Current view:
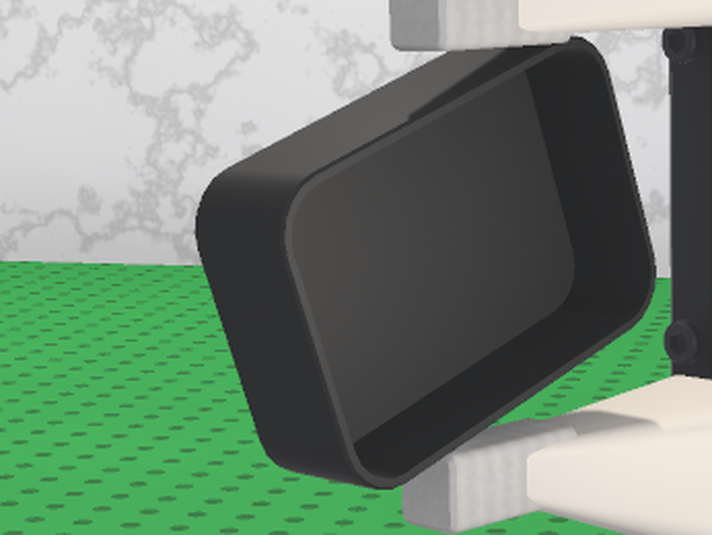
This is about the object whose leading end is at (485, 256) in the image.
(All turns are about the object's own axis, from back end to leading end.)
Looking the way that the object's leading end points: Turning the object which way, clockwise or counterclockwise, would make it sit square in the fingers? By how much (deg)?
17.8 degrees counterclockwise
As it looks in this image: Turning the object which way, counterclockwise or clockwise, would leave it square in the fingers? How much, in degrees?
17.8 degrees clockwise
